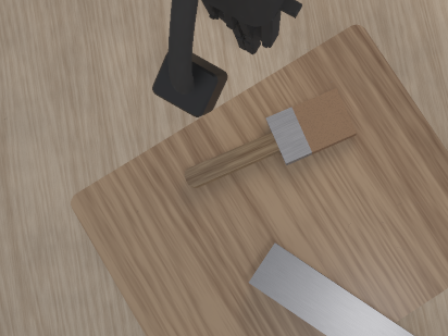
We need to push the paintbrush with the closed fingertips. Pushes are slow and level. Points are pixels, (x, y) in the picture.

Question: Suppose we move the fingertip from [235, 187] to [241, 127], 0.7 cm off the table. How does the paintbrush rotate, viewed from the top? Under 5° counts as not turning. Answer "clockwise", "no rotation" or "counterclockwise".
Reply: clockwise
